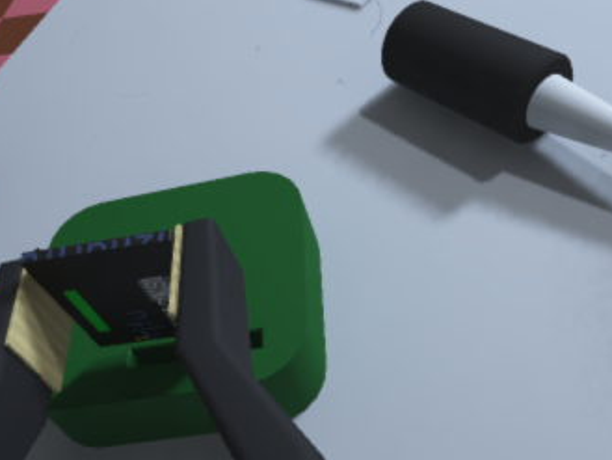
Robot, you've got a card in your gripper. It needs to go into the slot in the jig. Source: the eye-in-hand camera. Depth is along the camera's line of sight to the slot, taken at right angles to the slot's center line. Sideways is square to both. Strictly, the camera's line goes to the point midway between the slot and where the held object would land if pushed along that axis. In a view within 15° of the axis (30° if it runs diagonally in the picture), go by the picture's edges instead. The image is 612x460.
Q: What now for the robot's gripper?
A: Swing the card's top 9° away from the camera, pivoting on its lower end. Move the card 3.3 mm right and 4.3 mm toward the camera. Then push it straight in.
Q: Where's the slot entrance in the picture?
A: (194, 348)
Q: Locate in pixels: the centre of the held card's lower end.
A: (162, 334)
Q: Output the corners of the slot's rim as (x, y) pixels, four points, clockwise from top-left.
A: (130, 349), (261, 329), (260, 346), (128, 367)
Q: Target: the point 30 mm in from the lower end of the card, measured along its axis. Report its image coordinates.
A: (99, 253)
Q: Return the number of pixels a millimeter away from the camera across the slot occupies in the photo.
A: 4.3
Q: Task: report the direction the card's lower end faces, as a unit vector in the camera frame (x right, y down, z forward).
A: [0.22, 0.52, 0.82]
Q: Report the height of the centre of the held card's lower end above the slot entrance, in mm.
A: 3.4 mm
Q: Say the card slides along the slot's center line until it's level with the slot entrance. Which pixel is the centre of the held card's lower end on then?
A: (168, 343)
